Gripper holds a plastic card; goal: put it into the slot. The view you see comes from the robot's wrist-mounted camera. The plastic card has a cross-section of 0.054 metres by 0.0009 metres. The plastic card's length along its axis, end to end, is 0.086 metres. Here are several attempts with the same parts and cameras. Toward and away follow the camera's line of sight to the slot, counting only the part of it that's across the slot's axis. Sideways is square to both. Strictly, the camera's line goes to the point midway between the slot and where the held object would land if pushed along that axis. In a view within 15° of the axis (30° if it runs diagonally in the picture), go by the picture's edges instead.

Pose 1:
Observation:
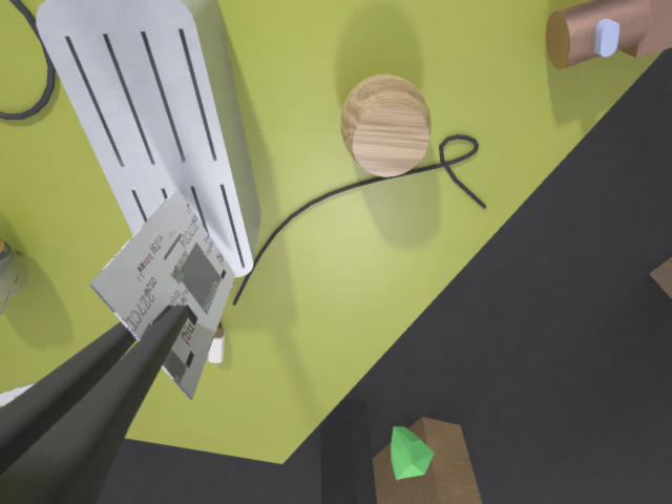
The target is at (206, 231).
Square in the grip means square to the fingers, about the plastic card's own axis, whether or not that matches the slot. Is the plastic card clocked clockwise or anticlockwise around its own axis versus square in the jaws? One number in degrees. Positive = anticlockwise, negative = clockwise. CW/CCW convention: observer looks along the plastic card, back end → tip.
22

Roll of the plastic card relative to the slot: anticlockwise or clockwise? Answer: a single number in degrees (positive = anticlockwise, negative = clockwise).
21

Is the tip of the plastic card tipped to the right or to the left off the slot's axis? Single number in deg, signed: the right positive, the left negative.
5

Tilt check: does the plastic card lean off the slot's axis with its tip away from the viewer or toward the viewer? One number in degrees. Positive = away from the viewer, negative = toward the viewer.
11

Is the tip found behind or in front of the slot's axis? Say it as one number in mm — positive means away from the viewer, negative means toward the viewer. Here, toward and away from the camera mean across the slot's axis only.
-3
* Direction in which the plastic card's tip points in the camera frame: [-0.04, -0.47, 0.88]
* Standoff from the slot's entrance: 5 mm

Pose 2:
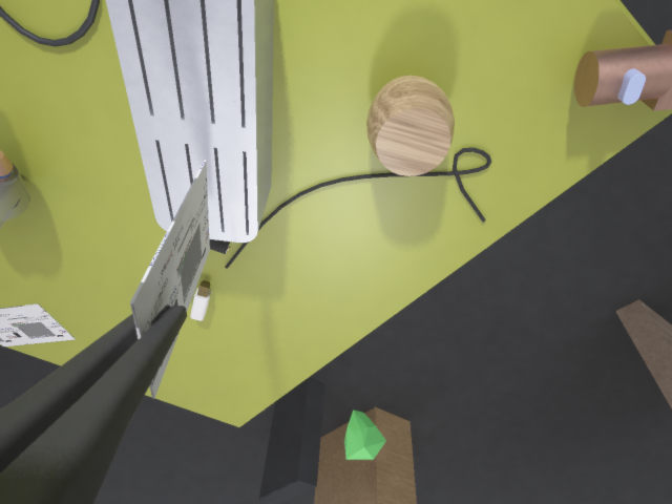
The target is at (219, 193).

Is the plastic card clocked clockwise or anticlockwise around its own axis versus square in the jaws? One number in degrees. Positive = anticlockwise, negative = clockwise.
-11

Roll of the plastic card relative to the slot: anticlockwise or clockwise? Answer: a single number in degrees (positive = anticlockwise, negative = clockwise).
-3

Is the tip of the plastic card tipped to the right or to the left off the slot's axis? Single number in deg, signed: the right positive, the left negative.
-1

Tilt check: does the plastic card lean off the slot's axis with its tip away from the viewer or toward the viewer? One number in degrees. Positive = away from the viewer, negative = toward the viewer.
3

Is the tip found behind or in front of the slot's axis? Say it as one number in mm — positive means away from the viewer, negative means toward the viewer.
-5
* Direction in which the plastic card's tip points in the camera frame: [0.01, -0.65, 0.76]
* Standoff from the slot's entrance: 21 mm

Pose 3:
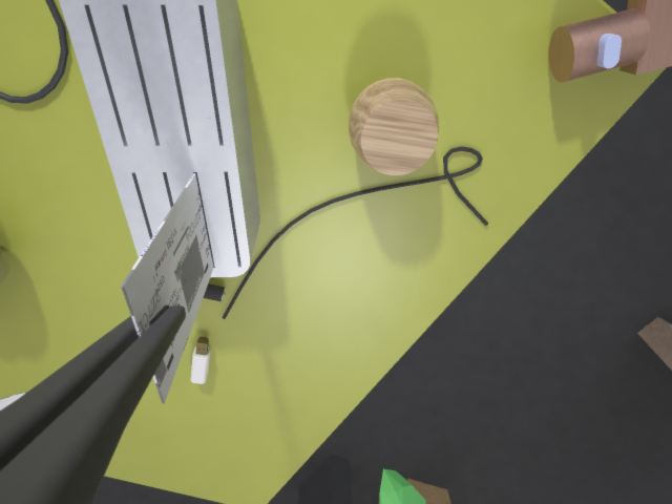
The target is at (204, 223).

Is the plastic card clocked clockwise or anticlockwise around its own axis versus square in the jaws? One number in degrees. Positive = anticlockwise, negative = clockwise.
-2

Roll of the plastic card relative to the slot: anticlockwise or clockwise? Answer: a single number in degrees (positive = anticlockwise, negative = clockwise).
0

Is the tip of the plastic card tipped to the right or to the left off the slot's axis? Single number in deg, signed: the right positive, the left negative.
0

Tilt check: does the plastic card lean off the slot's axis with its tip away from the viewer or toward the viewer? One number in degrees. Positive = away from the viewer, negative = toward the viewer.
0

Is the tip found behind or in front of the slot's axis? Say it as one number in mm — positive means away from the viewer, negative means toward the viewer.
0
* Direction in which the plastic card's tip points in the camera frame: [-0.04, -0.54, 0.84]
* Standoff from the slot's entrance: 1 mm

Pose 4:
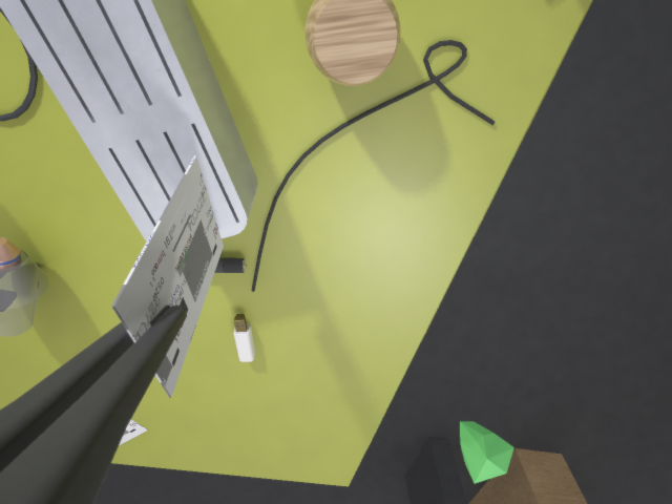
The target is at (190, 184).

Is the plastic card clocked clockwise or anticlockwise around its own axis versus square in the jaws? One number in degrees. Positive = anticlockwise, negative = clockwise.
0

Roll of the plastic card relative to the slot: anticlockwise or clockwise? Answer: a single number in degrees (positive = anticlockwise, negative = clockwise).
-13

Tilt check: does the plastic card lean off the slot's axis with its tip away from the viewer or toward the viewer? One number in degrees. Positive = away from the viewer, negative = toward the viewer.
-10
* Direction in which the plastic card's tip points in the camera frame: [0.03, -0.68, 0.73]
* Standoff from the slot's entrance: 13 mm

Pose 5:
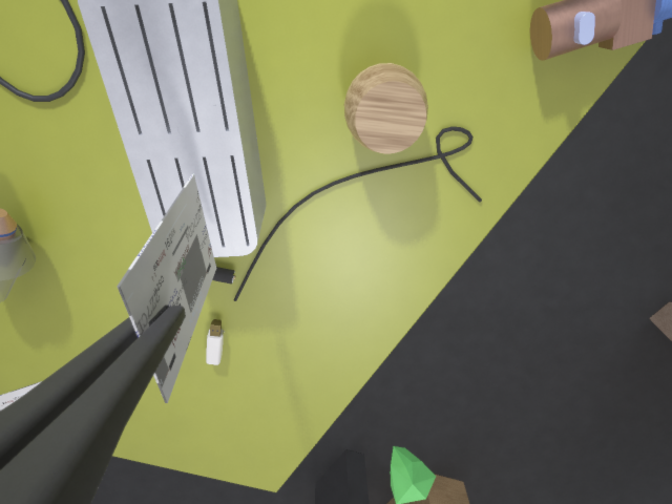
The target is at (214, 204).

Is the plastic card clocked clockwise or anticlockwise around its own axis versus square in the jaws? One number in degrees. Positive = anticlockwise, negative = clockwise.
0

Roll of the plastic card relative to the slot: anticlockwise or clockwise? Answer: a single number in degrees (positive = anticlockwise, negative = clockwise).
0

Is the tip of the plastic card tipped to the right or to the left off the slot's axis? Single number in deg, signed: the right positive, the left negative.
0

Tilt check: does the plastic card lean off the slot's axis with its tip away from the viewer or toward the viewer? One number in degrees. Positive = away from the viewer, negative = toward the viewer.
0

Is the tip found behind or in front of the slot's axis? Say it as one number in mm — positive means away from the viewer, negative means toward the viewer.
0
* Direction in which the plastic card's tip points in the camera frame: [-0.03, -0.54, 0.84]
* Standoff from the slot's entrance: 22 mm

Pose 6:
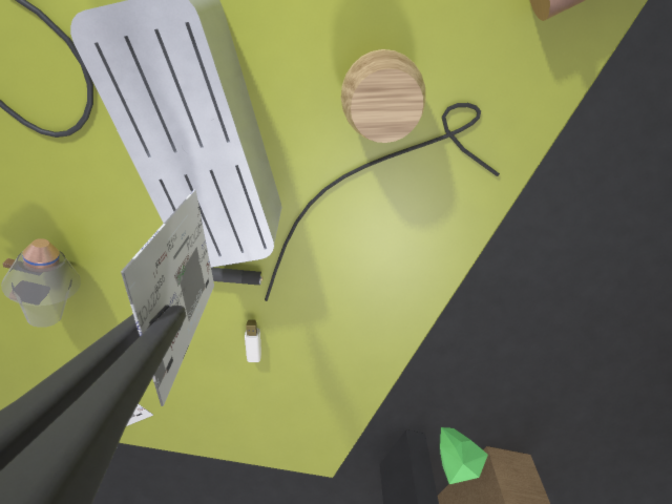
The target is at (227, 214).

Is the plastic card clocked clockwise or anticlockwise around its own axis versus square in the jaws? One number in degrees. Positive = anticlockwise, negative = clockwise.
0

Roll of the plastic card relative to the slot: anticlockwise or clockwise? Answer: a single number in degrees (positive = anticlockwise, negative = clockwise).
-9

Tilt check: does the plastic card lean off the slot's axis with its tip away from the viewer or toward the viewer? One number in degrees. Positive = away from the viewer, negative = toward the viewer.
10
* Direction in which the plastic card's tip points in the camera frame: [-0.06, -0.42, 0.90]
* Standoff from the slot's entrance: 27 mm

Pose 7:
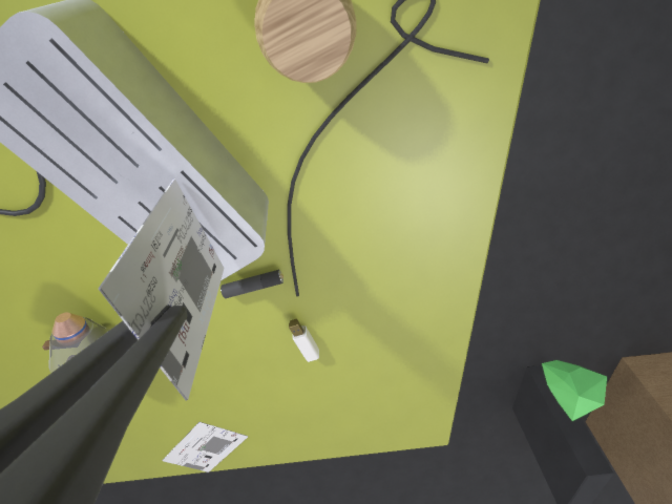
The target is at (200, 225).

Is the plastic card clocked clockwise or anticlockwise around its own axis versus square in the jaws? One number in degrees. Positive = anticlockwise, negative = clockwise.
15

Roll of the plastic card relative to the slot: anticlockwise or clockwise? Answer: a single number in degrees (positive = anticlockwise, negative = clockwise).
-17

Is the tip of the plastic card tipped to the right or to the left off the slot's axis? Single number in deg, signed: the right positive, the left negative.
2

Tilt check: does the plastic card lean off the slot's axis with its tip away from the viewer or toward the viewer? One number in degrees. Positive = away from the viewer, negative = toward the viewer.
5

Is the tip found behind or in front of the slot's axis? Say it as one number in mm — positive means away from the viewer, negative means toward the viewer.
-3
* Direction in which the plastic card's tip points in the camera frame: [-0.08, -0.53, 0.85]
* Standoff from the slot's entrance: 4 mm

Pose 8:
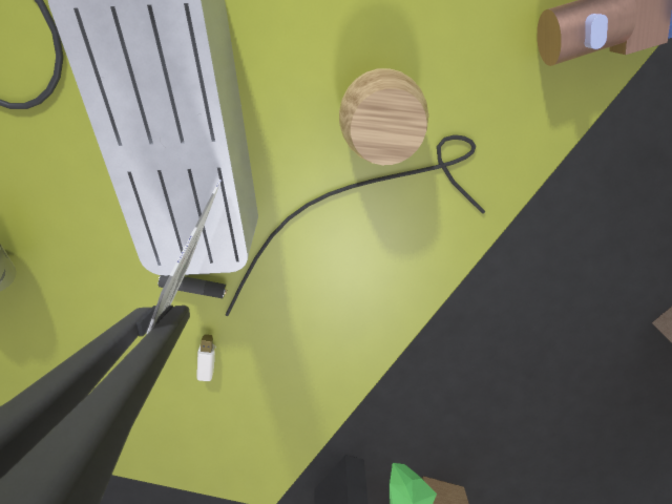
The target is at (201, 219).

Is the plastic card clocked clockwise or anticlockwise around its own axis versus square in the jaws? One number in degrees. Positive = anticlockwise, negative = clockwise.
-29

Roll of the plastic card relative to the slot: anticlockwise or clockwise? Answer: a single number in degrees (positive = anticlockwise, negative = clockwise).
-29

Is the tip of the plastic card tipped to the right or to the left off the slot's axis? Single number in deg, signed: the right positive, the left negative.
0

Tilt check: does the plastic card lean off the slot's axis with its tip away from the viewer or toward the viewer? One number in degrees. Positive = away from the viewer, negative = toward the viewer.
0
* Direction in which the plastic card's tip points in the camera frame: [-0.03, -0.54, 0.84]
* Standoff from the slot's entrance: 5 mm
